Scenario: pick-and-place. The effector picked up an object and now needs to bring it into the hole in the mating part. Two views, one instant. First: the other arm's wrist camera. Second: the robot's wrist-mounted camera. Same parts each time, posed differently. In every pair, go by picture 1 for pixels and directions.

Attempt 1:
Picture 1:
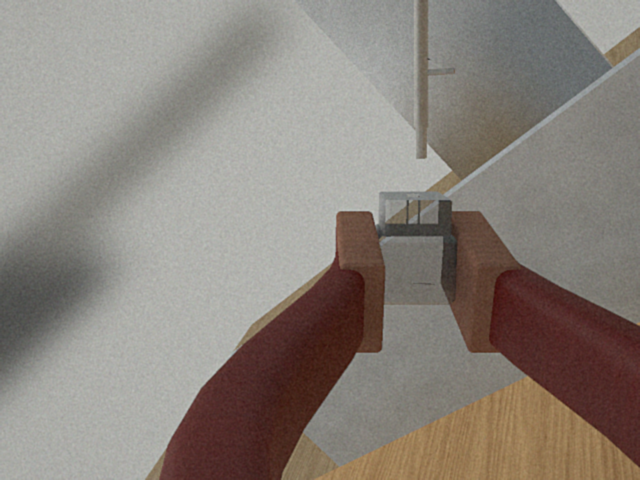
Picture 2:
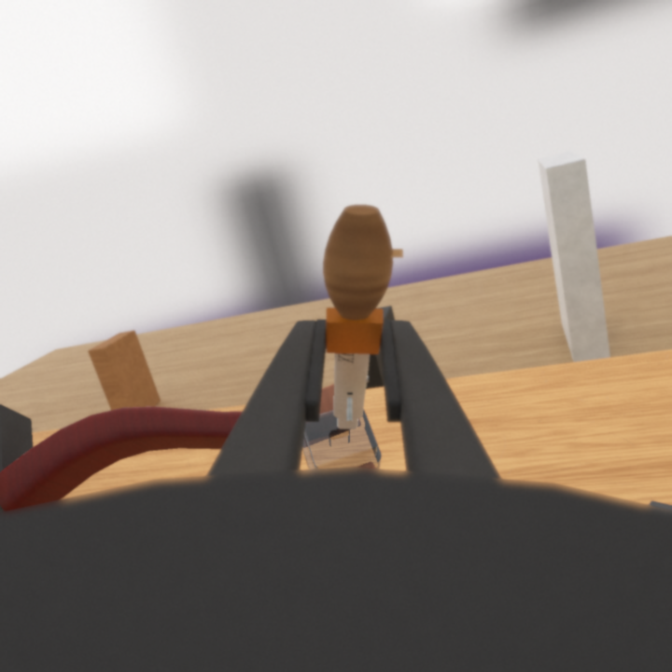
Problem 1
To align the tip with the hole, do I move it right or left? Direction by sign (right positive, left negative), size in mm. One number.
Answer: -1.5
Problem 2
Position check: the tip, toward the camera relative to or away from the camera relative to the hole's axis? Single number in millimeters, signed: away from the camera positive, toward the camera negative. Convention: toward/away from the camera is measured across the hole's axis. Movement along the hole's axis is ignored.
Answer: +2.2
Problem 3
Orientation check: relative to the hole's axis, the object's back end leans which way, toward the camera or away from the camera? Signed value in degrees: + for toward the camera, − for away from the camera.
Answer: -2
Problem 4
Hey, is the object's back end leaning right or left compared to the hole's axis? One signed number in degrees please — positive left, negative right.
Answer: +2
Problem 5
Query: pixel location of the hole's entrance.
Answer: x=413, y=195
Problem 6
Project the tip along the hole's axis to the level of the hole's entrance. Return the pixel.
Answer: x=420, y=194
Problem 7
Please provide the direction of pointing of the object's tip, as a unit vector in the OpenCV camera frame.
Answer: [0.02, 0.99, 0.14]
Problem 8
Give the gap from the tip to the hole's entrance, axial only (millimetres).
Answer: 8.5

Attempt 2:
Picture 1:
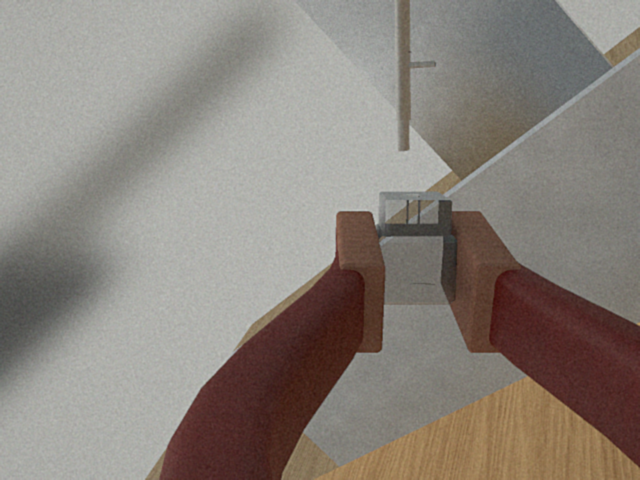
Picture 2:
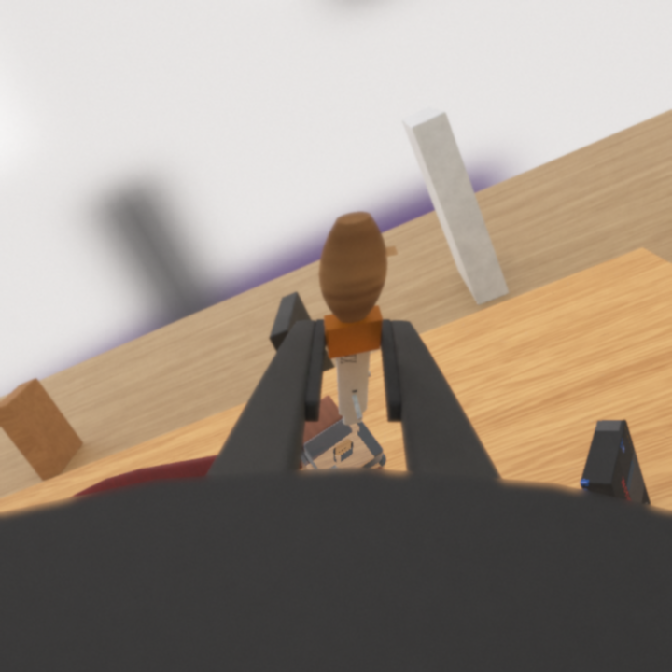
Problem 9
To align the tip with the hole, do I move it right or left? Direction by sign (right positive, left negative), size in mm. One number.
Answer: +2.6
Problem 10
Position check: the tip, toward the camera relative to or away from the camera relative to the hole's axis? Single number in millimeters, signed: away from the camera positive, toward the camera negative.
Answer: +4.2
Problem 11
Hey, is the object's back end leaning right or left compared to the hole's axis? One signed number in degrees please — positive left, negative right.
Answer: +2
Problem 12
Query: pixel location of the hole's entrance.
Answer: x=413, y=195
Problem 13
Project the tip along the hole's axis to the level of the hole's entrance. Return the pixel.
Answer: x=402, y=193
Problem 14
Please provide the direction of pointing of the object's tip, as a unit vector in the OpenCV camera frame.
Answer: [0.03, 0.98, 0.18]
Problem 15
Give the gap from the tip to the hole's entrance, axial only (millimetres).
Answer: 10.2
